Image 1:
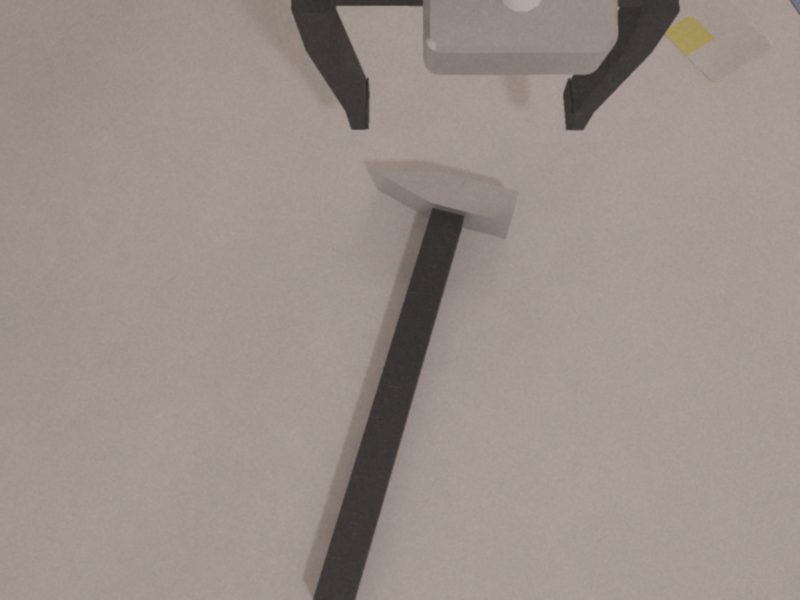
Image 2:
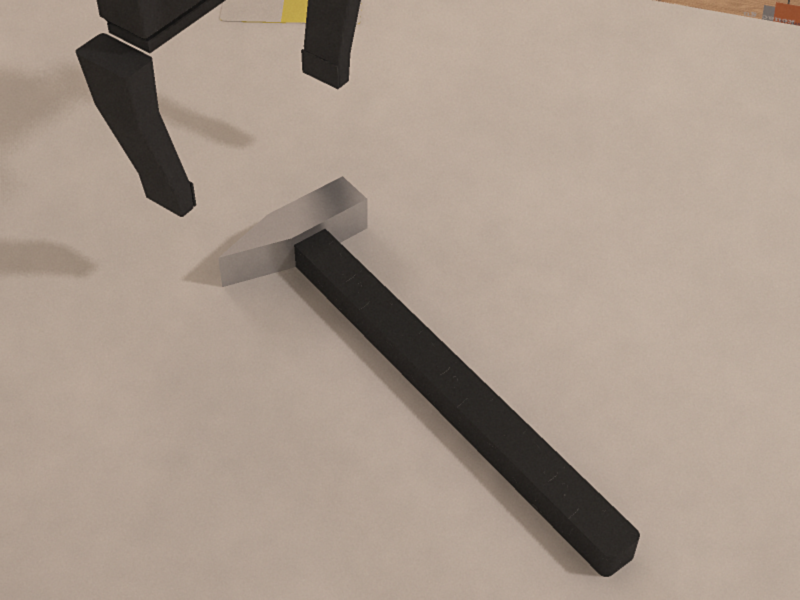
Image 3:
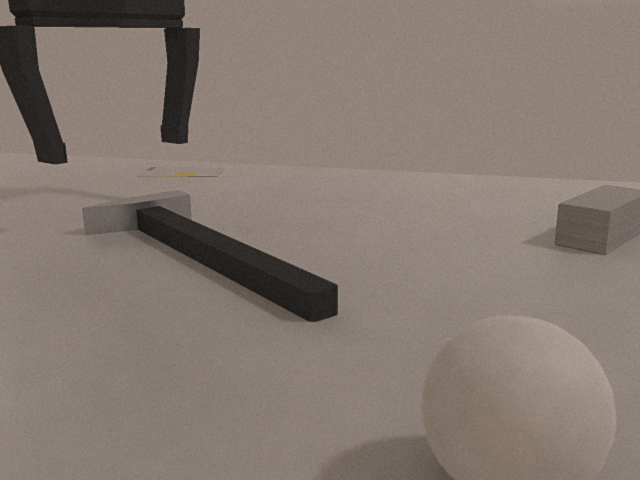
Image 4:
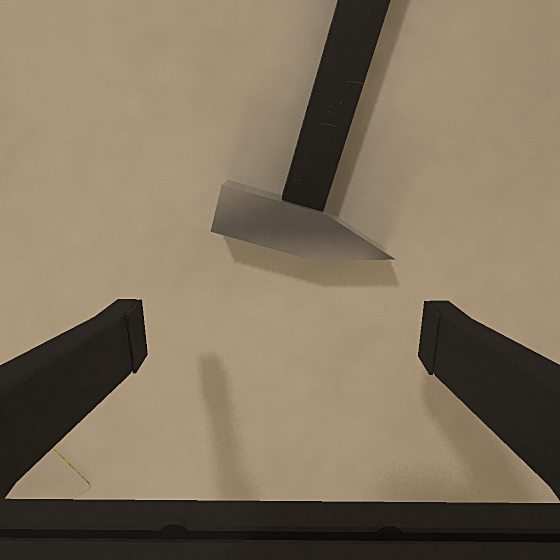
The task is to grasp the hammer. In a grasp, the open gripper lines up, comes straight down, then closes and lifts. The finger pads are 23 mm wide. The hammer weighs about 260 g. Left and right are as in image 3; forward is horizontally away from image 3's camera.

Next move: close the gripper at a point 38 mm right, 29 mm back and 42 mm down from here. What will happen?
It's held firmly, and lifts cleanly.
